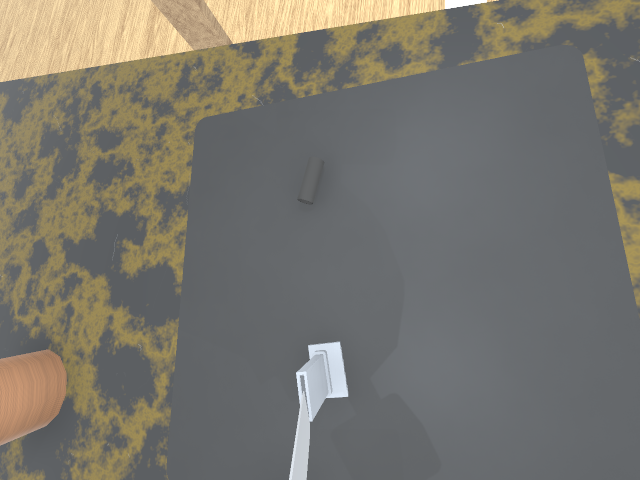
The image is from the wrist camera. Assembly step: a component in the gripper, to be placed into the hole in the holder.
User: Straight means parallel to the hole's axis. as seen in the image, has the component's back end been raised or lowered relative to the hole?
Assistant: it's been lowered.

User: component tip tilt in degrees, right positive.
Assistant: -15

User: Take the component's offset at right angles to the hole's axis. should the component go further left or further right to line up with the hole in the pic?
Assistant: further left

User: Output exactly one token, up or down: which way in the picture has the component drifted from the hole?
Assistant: down

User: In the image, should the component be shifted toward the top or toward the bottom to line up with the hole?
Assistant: Toward the top

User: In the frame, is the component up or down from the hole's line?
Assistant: It's down from the line in the frame.
